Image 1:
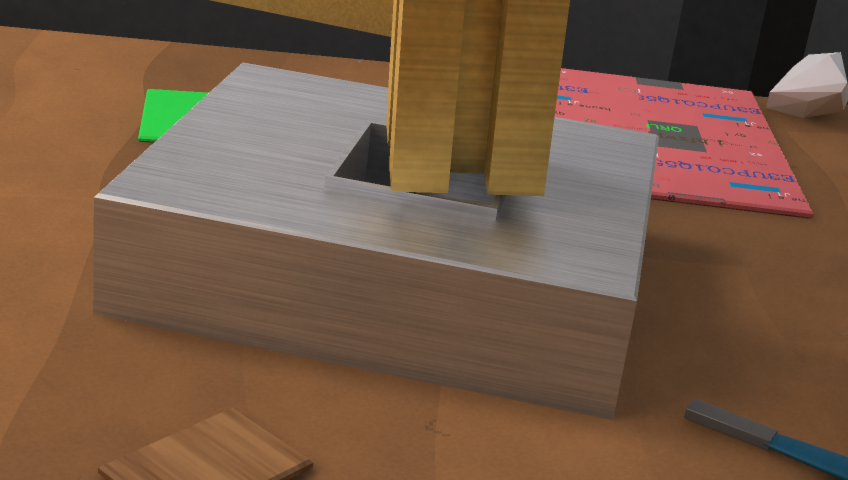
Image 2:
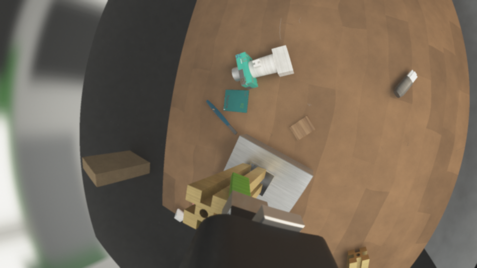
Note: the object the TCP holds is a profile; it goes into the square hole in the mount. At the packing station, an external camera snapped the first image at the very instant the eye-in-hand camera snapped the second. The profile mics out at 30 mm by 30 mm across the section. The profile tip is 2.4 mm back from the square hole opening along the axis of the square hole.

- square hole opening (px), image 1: (427, 161)
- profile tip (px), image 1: (461, 157)
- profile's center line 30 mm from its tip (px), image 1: (474, 20)
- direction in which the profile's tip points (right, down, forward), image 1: [-0.07, 0.85, 0.52]
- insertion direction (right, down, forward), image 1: [-0.11, 0.90, 0.43]
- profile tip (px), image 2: (251, 177)
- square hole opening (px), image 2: (257, 180)
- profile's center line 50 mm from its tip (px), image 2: (237, 188)
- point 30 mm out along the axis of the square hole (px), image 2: (248, 188)
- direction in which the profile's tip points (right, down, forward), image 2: [0.35, 0.05, 0.93]
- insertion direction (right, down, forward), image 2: [0.42, -0.04, 0.91]
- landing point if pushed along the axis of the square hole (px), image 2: (252, 177)
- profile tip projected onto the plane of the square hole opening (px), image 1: (460, 167)
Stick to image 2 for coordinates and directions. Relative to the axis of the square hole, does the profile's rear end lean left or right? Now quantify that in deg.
right, 4°
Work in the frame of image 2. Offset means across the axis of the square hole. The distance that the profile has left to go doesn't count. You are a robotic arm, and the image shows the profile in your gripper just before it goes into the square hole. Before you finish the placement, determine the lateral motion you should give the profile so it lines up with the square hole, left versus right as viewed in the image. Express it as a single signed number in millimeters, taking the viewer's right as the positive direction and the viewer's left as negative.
+6.1 mm
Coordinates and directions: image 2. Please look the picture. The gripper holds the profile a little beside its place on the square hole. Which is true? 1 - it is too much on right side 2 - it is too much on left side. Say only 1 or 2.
2
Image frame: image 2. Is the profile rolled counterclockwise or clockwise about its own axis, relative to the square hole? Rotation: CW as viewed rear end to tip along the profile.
counterclockwise
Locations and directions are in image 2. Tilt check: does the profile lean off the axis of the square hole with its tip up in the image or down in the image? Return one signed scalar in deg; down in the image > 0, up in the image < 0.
+5
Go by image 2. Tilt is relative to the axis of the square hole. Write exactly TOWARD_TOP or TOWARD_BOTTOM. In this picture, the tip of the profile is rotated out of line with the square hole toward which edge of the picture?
TOWARD_BOTTOM
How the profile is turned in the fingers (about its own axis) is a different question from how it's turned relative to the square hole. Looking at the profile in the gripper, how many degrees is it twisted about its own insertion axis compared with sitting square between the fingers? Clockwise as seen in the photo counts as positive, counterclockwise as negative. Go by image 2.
-15°
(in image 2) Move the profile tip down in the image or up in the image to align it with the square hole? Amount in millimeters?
down, 3.1 mm
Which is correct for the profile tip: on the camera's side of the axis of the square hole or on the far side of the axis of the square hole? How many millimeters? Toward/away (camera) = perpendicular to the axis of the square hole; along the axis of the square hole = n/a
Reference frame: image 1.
camera's side, 1.1 mm
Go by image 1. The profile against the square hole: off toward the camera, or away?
toward the camera
